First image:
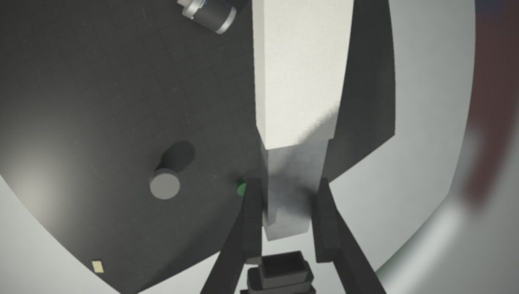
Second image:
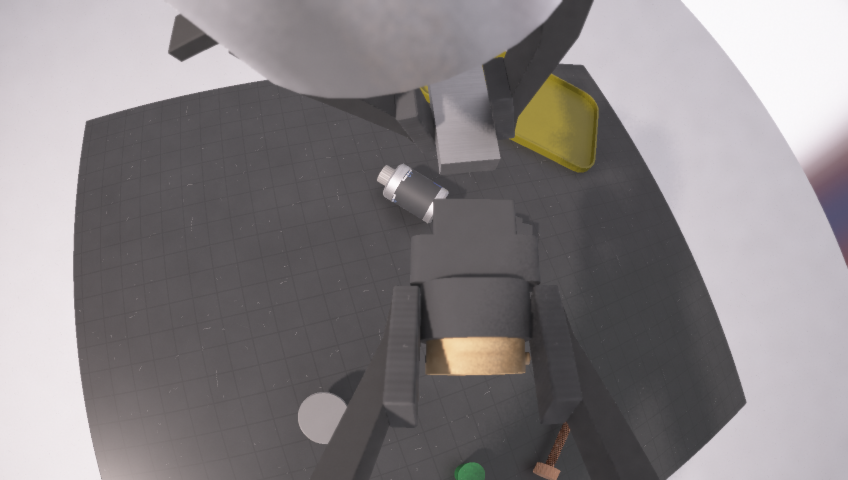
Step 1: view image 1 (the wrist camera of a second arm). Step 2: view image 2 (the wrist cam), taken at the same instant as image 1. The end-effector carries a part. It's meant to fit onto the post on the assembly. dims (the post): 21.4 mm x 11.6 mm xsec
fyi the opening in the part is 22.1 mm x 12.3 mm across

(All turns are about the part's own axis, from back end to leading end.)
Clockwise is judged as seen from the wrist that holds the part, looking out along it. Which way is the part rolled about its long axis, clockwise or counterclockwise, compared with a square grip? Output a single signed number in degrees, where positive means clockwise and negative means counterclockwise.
0
